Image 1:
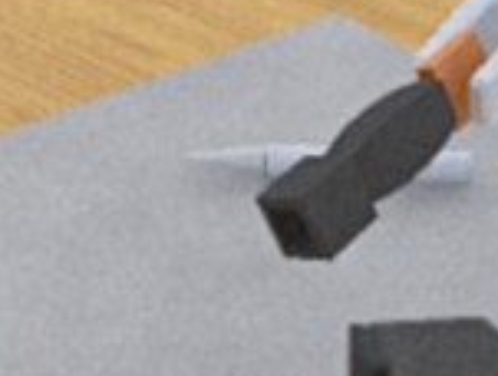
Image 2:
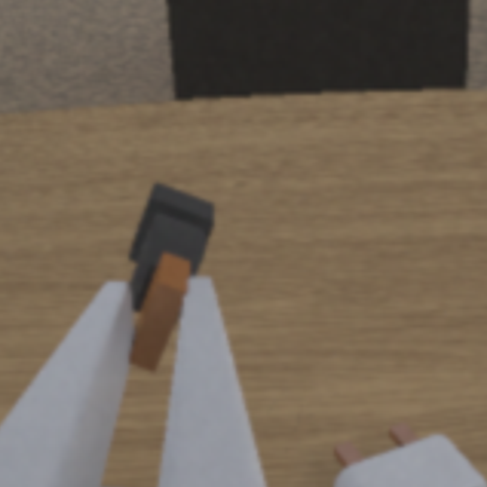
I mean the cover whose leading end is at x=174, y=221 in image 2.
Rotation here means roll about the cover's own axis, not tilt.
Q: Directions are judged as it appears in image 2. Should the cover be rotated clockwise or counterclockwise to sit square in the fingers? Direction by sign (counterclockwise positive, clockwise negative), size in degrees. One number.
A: 24

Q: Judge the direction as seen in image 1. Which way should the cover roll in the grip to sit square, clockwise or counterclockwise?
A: clockwise

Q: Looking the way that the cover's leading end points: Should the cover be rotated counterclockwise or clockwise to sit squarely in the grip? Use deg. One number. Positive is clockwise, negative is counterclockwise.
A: -24
